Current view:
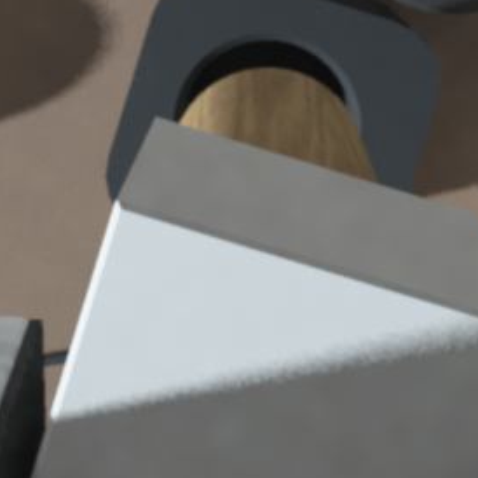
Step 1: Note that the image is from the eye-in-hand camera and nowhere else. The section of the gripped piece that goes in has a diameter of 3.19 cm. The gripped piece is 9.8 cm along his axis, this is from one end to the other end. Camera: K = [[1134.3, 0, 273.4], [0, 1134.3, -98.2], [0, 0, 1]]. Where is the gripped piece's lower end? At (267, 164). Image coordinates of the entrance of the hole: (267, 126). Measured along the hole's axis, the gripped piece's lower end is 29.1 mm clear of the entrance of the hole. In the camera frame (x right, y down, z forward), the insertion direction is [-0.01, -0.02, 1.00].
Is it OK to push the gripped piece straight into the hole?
Yes. It's lined up and straight, so slide it straight in.
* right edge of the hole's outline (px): (353, 126)
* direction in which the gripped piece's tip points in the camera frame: [-0.01, -0.02, 1.00]
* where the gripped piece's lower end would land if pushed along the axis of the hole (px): (267, 126)
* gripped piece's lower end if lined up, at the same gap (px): (267, 165)
